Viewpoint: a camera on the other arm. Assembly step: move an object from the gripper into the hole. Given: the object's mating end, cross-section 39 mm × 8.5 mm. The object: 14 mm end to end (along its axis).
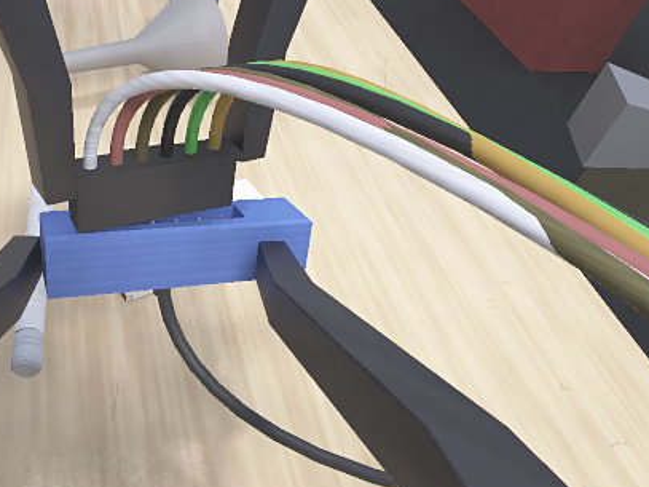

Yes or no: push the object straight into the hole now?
No. Swing the object's tail end 10 degrees to the far side, pivoting on its leading end. Roll it 7 degrees clockwise, as seen from its tail end. Shift the object 3 mm right and 4 mm to the far side. Then slide it straight in.
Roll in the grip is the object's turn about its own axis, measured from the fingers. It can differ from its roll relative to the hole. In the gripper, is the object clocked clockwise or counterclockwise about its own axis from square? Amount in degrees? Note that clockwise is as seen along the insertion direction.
5 degrees clockwise
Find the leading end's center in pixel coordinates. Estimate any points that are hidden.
[152, 210]
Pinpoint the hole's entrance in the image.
[164, 215]
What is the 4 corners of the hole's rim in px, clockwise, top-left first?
[82, 213], [233, 204], [246, 217], [88, 228]
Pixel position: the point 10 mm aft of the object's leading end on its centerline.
[153, 173]
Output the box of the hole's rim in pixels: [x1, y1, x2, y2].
[82, 204, 246, 228]
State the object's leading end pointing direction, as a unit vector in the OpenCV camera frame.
[-0.03, 0.81, 0.58]
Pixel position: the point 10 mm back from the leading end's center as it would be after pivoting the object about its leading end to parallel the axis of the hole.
[153, 170]
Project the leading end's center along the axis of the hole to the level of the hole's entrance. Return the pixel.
[152, 221]
